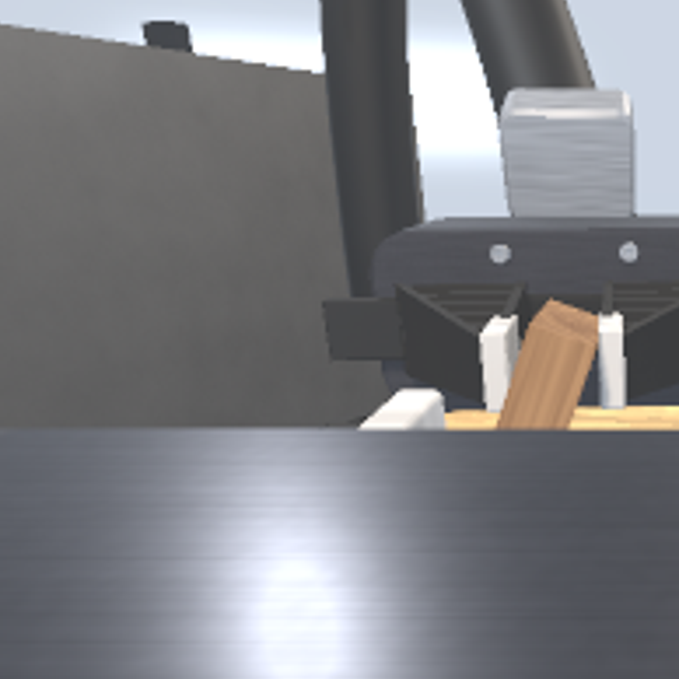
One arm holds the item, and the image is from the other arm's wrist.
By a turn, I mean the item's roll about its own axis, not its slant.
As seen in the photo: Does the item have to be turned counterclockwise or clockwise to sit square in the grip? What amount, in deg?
21° counterclockwise
